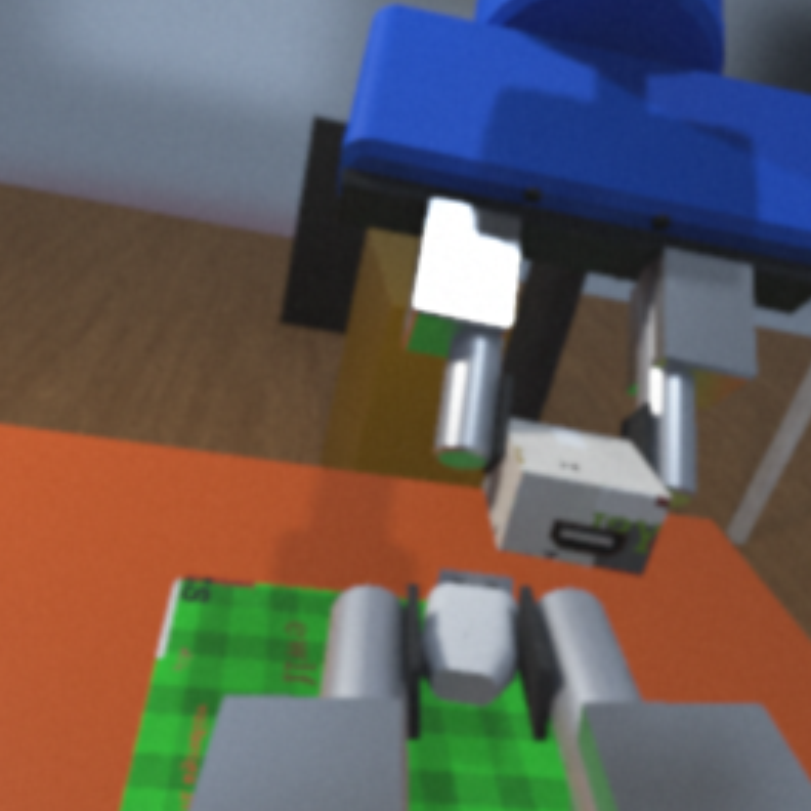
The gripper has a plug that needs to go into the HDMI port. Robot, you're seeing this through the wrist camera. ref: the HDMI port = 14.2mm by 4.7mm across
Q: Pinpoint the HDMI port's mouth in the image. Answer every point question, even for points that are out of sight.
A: (587, 539)
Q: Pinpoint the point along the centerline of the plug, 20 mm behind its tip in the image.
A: (468, 644)
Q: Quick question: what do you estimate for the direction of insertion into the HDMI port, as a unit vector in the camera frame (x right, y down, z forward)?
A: [0.02, -0.34, 0.94]
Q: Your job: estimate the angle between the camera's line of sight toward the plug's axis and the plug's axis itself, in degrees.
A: 31
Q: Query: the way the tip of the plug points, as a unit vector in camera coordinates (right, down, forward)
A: [0.18, -0.29, 0.94]
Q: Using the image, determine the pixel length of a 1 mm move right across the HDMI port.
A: 4.9
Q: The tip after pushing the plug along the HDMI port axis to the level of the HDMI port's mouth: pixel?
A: (469, 547)
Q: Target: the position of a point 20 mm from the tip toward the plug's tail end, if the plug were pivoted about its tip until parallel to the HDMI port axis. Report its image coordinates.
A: (487, 650)
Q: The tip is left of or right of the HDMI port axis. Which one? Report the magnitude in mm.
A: 24.0 mm left
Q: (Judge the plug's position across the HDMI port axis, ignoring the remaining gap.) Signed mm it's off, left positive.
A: 24.0 mm
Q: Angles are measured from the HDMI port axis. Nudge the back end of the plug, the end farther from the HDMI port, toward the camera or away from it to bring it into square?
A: Away from it
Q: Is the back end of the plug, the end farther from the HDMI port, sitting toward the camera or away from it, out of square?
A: Toward the camera
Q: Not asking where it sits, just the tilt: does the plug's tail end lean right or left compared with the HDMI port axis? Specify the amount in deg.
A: 8° left
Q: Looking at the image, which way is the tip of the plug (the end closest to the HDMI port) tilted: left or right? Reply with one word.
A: right
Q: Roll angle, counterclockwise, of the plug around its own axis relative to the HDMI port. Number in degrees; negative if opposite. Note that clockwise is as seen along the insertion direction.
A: +10
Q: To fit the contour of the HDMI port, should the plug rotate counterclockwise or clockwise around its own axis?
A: clockwise
